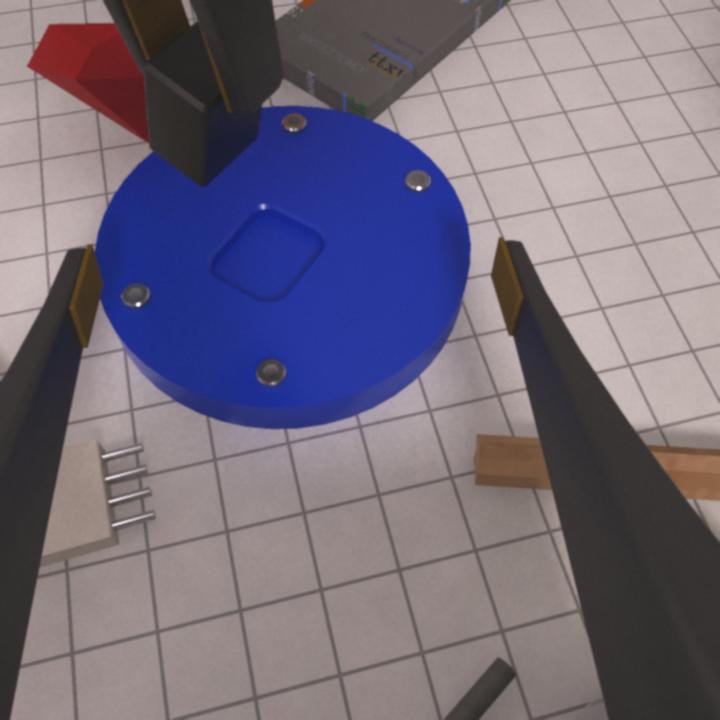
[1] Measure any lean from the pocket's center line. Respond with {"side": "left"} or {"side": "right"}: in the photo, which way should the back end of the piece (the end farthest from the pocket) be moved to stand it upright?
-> {"side": "left"}

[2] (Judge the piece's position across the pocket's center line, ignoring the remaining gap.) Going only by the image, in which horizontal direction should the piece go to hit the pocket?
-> Rightward

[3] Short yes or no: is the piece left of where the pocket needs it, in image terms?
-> Yes

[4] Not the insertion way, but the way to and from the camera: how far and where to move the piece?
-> 8.0 mm farther from the camera

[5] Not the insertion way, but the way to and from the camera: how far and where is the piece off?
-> 8.0 mm too close to the camera

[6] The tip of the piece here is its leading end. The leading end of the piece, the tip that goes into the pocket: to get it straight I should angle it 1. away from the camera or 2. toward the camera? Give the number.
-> 2

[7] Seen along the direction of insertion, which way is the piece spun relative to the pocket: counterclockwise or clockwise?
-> It's spun clockwise.

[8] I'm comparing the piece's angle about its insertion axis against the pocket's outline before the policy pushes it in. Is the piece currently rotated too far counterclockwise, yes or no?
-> No.

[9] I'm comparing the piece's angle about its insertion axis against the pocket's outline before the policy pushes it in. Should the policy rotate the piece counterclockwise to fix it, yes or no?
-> Yes.
